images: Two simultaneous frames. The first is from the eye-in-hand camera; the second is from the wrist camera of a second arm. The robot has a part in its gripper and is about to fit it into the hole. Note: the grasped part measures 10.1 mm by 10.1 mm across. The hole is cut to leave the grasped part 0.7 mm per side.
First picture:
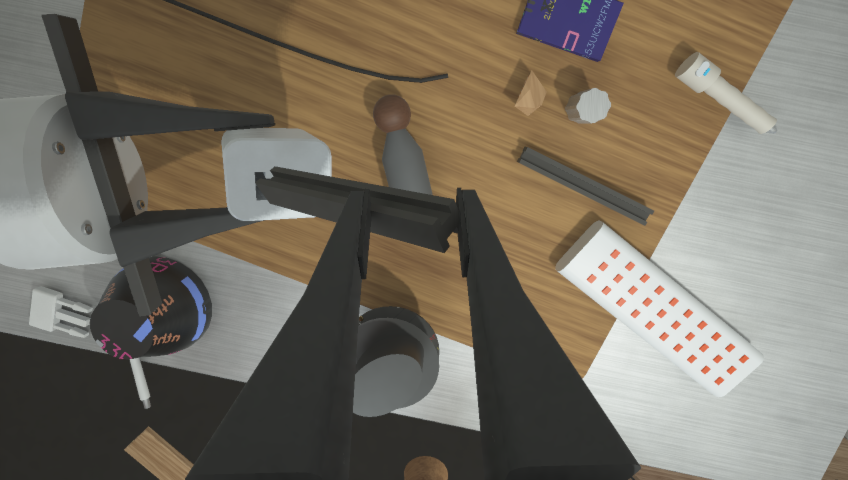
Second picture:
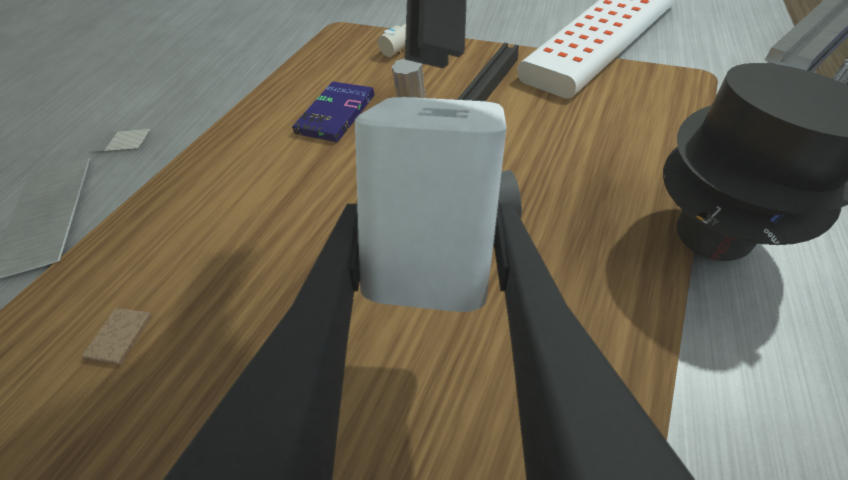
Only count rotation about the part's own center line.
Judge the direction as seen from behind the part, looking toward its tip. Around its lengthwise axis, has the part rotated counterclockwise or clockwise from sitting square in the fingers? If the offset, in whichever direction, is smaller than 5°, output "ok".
counterclockwise
